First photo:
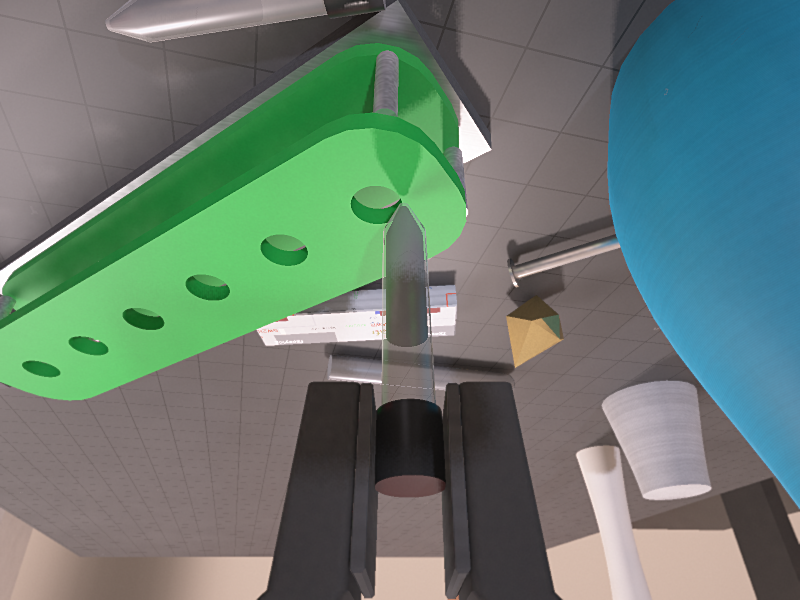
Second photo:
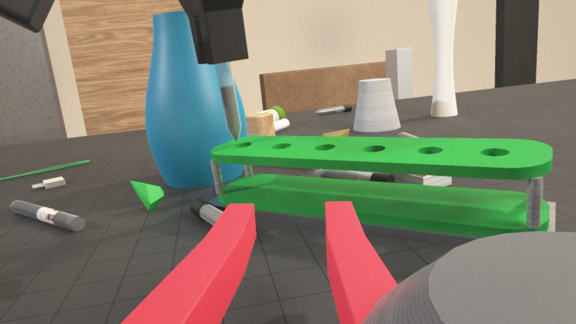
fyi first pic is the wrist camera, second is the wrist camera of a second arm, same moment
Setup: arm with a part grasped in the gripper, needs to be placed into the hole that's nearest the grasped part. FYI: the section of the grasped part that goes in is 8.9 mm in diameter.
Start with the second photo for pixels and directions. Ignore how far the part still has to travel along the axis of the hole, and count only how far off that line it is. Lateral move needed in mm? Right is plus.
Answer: 3.4 mm

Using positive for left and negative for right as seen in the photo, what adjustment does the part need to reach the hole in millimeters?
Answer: -3.4 mm

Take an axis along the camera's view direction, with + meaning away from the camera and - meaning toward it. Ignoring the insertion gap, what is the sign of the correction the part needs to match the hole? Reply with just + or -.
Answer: -

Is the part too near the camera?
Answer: No
